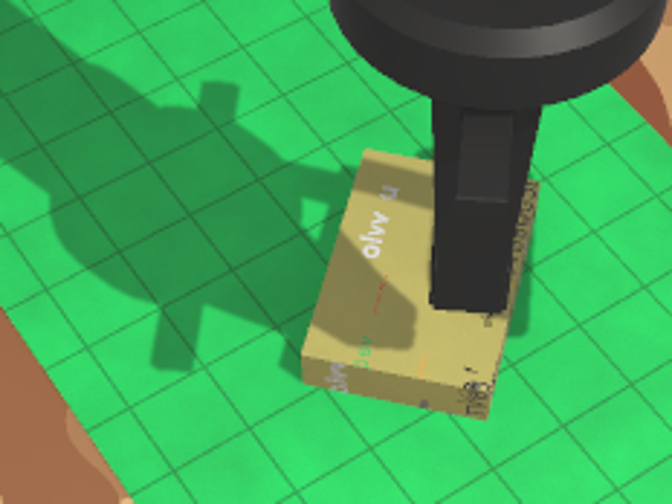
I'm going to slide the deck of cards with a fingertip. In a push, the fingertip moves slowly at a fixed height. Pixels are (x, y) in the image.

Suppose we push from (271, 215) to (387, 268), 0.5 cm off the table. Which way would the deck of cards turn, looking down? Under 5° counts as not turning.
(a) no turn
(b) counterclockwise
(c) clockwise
a

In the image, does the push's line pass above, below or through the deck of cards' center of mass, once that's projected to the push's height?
Through it

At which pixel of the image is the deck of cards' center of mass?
(424, 281)

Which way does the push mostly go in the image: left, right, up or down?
right
